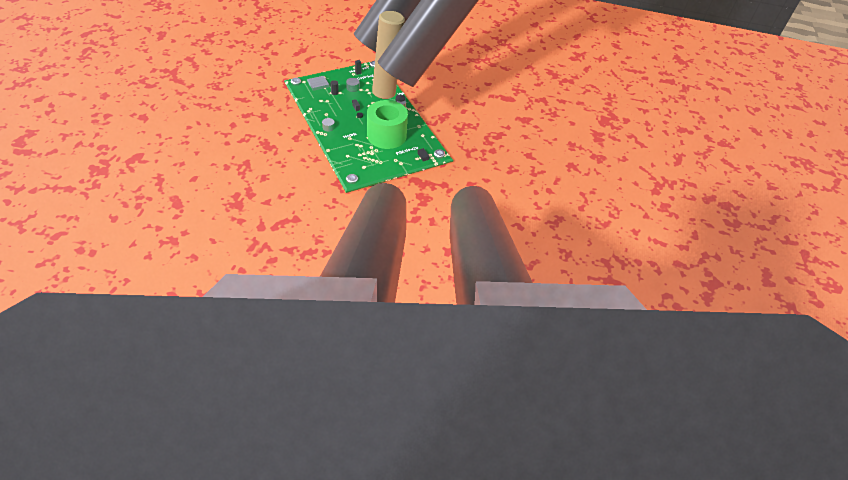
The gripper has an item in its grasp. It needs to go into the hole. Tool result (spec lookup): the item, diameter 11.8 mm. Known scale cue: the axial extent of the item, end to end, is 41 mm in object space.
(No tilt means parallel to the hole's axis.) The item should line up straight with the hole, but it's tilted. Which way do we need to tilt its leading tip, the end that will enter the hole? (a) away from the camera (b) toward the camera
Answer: a

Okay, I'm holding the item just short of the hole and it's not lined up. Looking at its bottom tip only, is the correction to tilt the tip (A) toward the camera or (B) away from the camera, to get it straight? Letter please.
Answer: B

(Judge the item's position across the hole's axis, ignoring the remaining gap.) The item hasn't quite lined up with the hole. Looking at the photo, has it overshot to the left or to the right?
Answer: It has overshot to the left.

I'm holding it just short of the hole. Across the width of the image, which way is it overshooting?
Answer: To the left.

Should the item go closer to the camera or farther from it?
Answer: Closer

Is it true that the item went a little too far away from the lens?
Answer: Yes

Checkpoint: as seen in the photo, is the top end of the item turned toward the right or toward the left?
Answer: right
